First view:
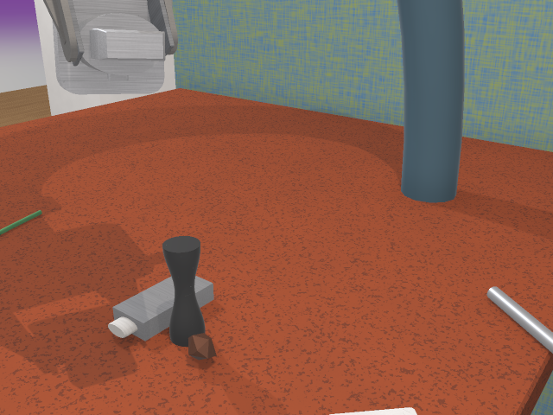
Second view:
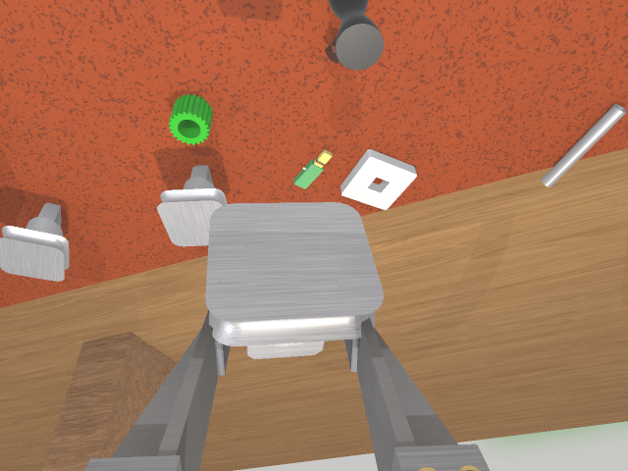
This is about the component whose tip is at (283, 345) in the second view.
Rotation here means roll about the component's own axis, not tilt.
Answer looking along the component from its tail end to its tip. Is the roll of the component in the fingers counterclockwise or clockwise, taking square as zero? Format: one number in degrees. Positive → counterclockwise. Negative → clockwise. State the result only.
5

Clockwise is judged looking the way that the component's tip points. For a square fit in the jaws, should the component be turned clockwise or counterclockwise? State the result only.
clockwise
